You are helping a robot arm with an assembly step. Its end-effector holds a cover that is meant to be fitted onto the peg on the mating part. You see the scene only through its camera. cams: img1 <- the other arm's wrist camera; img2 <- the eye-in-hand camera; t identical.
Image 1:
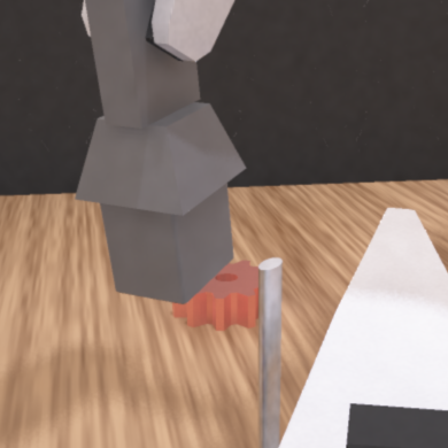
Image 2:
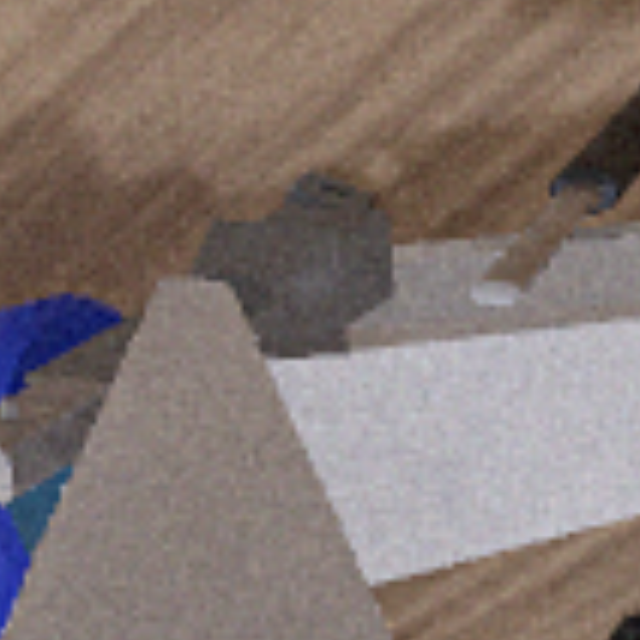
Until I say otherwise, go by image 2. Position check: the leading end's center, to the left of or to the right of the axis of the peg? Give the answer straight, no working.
Left
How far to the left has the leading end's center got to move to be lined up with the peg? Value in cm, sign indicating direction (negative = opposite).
-1.77
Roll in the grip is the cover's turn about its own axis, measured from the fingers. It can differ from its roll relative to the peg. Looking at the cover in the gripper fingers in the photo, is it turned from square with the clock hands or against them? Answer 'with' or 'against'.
against
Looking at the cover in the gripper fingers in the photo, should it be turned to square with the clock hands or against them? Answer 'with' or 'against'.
with
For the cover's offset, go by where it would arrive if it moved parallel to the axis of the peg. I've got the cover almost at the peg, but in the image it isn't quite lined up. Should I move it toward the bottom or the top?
bottom
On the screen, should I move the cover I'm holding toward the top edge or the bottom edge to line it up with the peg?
bottom
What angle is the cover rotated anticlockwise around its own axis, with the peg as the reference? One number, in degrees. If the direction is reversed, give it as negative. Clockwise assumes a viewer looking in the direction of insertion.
-1
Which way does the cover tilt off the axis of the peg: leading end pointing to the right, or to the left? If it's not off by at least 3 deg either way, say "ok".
Right
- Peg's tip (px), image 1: [270, 263]
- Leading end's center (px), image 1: [177, 274]
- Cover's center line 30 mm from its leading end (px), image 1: [147, 51]
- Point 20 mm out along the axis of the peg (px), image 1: [271, 137]
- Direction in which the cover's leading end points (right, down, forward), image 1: [-0.02, 0.89, 0.45]
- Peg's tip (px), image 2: [495, 292]
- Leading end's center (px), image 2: [341, 249]
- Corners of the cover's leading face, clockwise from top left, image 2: [287, 202], [389, 210], [396, 297], [295, 287]
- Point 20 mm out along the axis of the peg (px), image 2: [441, 355]
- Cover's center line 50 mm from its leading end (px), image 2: [78, 407]
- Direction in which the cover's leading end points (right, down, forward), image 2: [0.56, -0.32, 0.76]
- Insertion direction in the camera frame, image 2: [0.43, -0.33, 0.84]
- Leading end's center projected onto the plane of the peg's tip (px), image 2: [351, 241]
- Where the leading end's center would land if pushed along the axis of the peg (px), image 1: [178, 296]
